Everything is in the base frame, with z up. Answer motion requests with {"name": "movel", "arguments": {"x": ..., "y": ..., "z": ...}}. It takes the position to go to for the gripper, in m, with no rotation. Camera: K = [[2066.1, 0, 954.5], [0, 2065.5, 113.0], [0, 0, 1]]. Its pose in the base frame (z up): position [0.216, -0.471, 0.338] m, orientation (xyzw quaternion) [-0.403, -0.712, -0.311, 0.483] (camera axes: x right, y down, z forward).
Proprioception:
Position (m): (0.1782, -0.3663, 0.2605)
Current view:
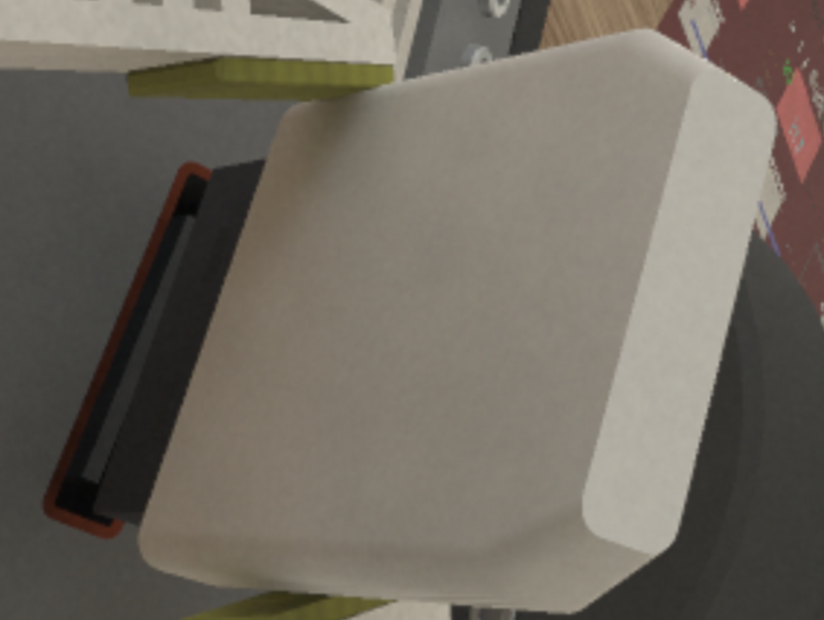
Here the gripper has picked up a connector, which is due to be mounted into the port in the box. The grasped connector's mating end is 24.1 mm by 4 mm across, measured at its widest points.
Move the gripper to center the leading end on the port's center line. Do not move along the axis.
{"name": "movel", "arguments": {"x": 0.1781, "y": -0.3663, "z": 0.2605}}
